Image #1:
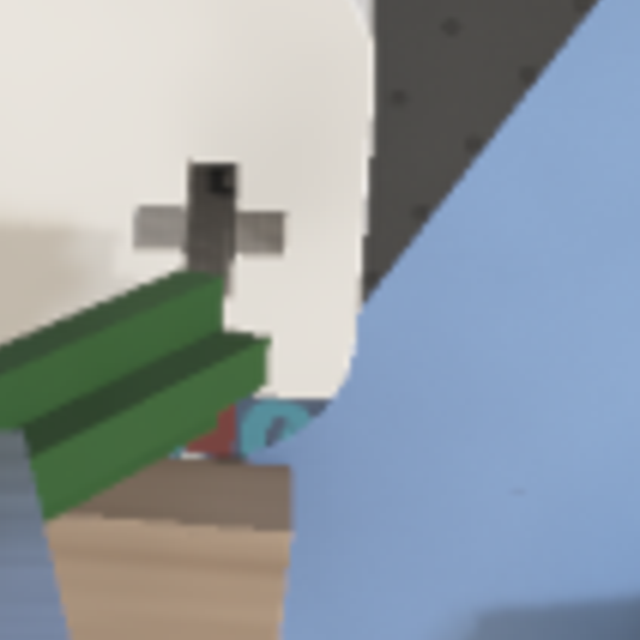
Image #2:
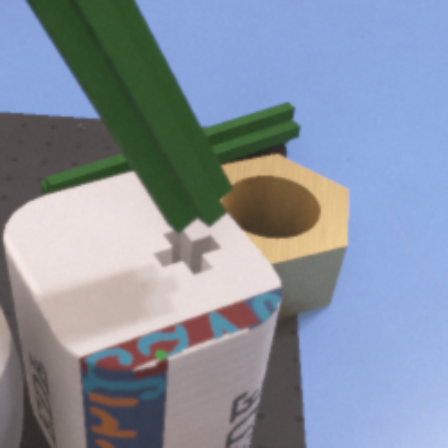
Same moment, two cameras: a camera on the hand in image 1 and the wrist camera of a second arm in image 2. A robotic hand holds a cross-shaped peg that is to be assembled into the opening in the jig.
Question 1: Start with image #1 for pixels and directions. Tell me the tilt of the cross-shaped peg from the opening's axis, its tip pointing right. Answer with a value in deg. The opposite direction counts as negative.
26
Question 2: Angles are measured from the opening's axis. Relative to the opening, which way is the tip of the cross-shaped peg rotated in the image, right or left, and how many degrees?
Right, 26 degrees
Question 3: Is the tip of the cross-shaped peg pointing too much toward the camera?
No
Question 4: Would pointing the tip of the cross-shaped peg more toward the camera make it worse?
No
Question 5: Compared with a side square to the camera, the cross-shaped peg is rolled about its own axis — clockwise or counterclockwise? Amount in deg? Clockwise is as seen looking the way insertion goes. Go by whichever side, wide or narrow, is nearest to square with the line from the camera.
32° clockwise
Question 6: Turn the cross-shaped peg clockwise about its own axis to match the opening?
Yes
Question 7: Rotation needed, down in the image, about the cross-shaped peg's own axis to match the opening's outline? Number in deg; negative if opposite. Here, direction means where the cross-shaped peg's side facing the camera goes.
3
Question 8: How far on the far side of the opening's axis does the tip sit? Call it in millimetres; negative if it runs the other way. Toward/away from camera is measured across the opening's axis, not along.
3.6
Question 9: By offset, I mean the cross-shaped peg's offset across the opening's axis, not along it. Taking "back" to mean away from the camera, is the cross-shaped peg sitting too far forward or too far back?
too far back
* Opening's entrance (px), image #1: (210, 231)
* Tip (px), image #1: (200, 347)
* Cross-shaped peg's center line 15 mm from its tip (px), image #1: (103, 394)
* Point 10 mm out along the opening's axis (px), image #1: (205, 291)
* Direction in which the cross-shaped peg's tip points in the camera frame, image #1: [0.42, -0.17, 0.89]
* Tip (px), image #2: (201, 208)
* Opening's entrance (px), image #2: (187, 250)
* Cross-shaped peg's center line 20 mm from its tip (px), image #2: (144, 109)
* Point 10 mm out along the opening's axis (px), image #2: (190, 205)
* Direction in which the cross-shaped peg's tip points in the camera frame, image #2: [0.44, 0.54, 0.72]
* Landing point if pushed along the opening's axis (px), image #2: (196, 263)
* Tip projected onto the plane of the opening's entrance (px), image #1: (206, 271)
